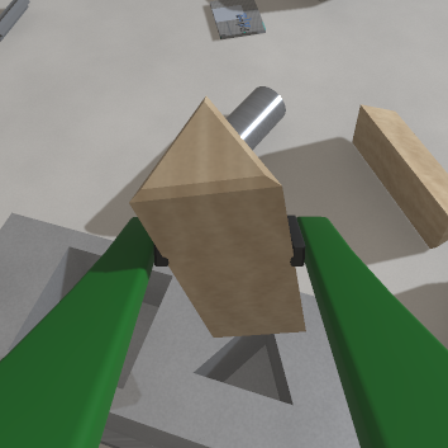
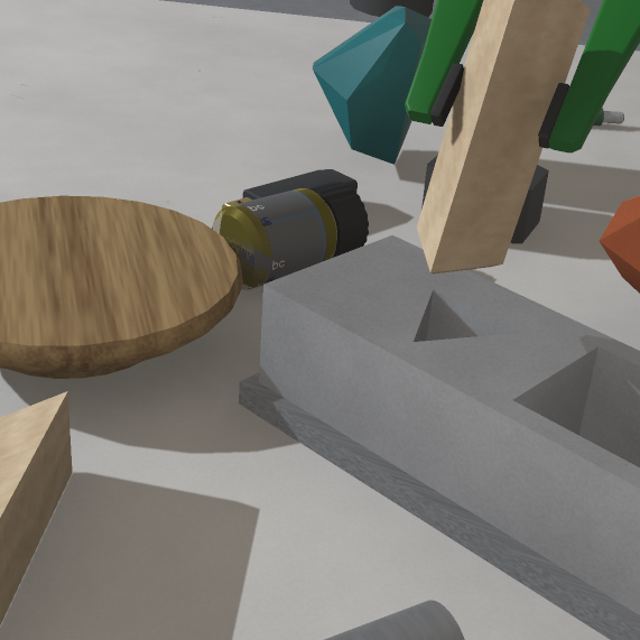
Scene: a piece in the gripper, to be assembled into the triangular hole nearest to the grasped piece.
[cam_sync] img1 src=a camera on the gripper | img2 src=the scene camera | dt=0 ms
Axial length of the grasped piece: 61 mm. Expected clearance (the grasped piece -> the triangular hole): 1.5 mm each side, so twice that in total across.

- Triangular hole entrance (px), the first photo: (251, 360)
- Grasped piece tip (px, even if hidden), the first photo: (258, 311)
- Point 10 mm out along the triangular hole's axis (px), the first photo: (250, 346)
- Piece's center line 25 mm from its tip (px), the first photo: (242, 265)
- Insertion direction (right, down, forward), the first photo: [0.04, 0.58, 0.82]
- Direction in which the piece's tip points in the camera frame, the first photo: [0.18, 0.52, 0.84]
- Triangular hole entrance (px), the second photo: (455, 320)
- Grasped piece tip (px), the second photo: (448, 259)
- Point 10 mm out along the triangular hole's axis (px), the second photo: (461, 282)
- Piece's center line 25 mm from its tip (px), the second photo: (481, 156)
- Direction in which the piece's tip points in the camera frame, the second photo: [-0.27, 0.84, 0.46]
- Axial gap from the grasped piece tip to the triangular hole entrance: 18 mm
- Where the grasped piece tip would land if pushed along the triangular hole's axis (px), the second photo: (439, 328)
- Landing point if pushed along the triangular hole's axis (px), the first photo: (258, 339)

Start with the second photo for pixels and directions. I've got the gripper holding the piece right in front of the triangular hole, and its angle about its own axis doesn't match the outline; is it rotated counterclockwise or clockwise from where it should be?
It's rotated 18° counterclockwise from where it should be.

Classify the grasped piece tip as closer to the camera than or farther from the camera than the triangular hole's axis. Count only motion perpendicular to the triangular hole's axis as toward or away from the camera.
Closer

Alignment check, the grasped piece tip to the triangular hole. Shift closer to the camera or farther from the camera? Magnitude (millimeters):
5 mm farther

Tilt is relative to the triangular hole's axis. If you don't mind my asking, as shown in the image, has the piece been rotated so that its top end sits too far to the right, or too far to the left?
Its top end sits 9° too far to the right.

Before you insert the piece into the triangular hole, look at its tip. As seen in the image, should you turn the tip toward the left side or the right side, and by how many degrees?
The right side, 9 degrees

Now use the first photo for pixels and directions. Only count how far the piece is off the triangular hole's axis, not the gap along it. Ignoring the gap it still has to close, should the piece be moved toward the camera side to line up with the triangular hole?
Yes

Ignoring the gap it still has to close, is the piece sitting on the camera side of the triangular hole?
No
